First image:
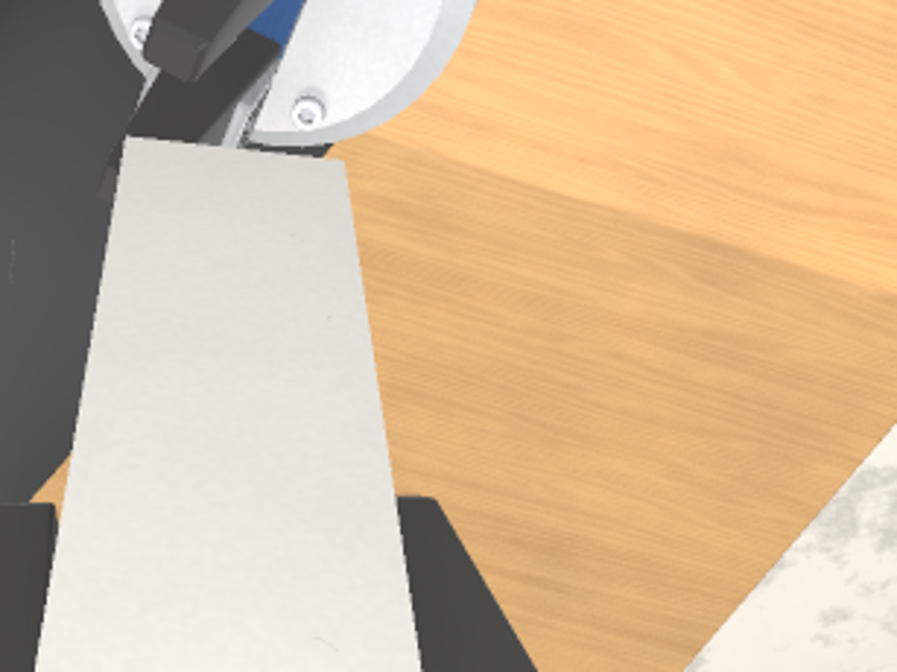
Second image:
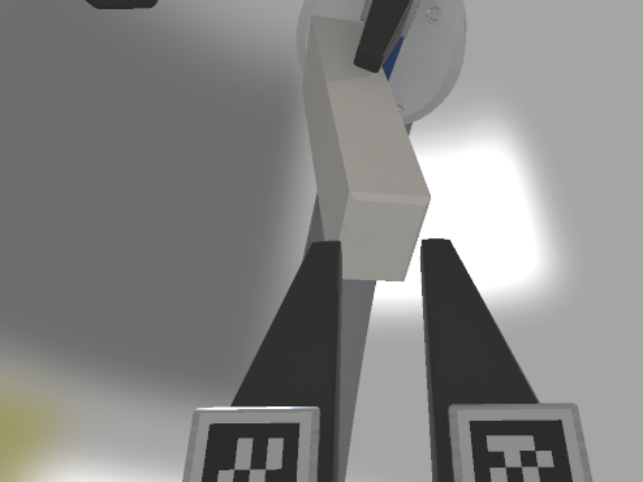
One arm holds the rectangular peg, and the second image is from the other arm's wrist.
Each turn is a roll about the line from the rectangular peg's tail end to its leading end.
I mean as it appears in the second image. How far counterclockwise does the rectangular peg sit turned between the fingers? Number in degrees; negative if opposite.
+8
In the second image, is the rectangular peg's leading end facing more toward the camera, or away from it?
Toward
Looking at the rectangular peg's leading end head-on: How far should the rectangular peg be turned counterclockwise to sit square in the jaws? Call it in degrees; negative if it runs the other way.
-8
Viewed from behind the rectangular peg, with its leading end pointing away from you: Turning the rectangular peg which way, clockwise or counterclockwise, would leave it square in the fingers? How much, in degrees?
8° counterclockwise
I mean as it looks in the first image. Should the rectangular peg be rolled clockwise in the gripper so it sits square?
No
